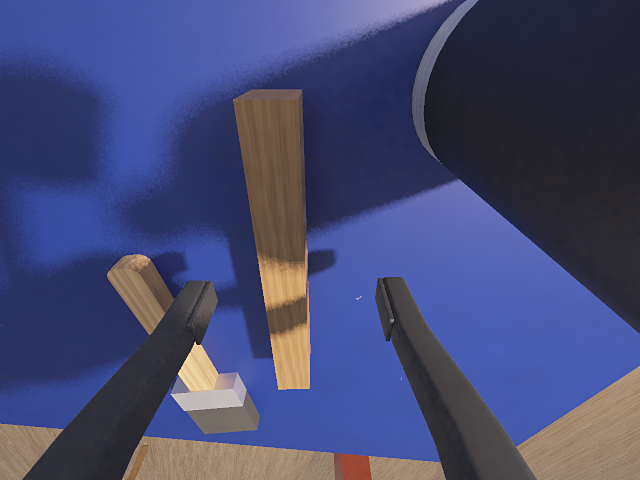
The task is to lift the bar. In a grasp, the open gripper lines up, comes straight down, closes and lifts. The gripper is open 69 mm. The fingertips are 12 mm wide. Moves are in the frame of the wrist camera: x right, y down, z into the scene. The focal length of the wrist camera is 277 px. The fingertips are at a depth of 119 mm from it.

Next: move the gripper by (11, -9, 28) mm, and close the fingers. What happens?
It's held firmly, and lifts cleanly.

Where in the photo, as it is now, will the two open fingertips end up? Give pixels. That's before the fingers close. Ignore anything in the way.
(255, 264) and (385, 261)

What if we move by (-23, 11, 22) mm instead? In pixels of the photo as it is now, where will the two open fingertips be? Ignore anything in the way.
(186, 305) and (322, 302)
